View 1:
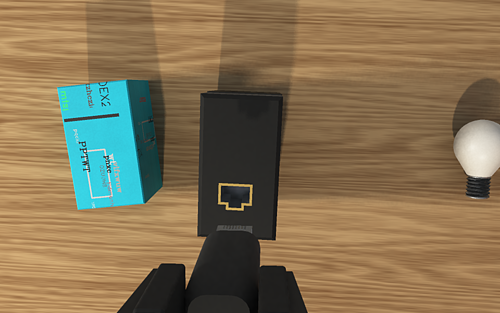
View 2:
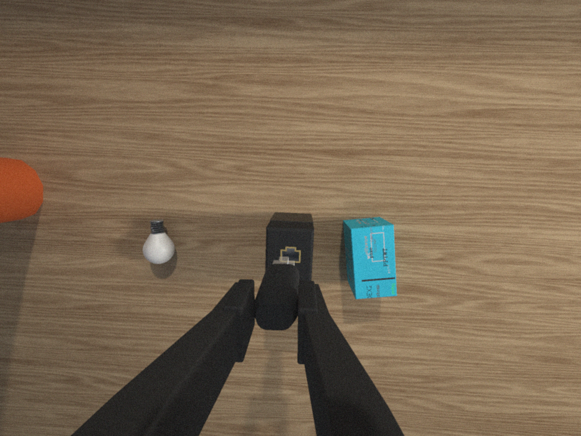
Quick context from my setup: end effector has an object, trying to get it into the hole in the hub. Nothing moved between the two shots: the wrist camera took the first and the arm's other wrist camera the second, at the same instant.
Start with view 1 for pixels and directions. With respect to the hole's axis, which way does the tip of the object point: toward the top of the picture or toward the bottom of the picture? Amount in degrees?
0 deg
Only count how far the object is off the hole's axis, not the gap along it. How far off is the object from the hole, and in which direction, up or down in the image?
5.4 mm down
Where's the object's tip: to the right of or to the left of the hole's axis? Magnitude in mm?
right, 2.3 mm
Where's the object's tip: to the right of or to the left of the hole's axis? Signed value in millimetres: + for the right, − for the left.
+2.3
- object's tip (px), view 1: [235, 234]
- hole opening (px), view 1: [235, 194]
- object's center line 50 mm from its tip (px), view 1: [221, 305]
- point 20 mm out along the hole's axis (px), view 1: [231, 207]
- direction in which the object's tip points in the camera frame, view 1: [0.04, -0.16, 0.99]
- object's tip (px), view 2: [284, 265]
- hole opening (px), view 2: [290, 256]
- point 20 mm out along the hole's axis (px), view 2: [289, 265]
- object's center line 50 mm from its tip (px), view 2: [275, 309]
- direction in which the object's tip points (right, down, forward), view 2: [0.04, -0.16, 0.99]
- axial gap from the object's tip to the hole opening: 35.2 mm
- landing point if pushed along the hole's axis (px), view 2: [287, 248]
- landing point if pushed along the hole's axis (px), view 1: [240, 207]
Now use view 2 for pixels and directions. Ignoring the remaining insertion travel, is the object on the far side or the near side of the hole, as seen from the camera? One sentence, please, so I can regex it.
It is on the near side.
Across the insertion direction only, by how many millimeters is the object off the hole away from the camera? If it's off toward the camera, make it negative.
-5.0 mm
